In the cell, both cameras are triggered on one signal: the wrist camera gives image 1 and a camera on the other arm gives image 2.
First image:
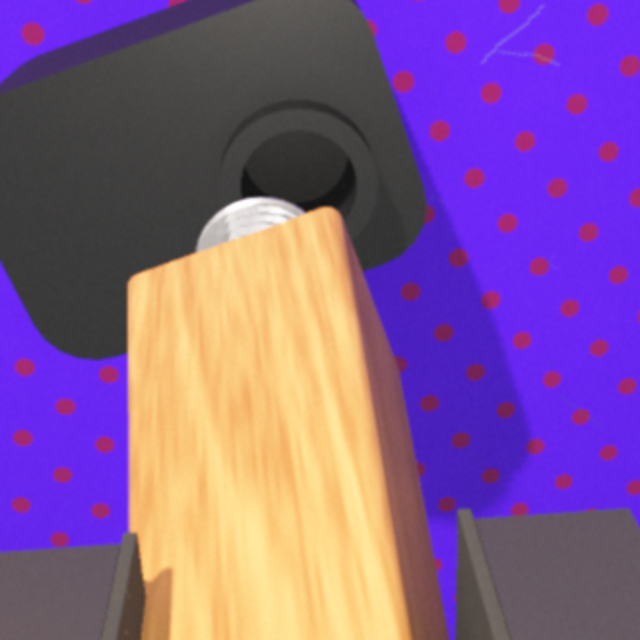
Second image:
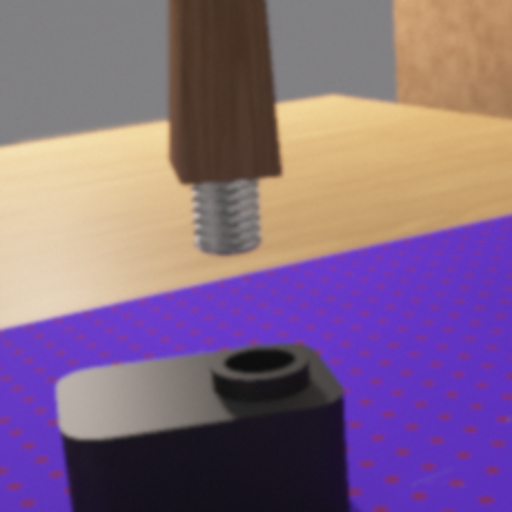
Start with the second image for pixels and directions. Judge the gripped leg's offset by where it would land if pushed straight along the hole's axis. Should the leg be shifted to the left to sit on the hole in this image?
No

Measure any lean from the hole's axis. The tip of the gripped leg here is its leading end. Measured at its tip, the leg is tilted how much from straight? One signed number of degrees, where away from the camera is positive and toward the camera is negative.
+5°

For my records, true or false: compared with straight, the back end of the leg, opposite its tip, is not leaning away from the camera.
True

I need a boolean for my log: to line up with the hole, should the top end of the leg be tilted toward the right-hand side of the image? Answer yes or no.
no

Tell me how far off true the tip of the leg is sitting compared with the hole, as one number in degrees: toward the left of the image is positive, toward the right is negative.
2°

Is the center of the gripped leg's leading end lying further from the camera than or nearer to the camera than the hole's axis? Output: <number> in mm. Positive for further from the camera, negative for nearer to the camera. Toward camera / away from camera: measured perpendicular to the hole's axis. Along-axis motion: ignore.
1.6

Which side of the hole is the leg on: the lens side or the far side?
the far side
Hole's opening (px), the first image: [298, 187]
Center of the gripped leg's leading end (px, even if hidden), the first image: [261, 255]
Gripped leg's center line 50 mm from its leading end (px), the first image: [291, 544]
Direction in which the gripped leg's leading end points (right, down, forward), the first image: [-0.12, -0.45, 0.88]
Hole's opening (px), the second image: [259, 360]
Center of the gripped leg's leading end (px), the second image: [227, 244]
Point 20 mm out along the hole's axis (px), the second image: [253, 279]
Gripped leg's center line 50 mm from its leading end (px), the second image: [217, 23]
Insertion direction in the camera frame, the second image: [0.07, 0.95, 0.31]
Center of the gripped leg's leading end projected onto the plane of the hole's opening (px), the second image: [237, 360]
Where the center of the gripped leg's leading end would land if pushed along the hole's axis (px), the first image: [262, 183]

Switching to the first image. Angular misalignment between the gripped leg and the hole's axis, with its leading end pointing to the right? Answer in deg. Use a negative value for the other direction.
-3

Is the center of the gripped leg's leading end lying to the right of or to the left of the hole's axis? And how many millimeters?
Left, 5.3 mm

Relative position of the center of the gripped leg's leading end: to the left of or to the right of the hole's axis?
Left
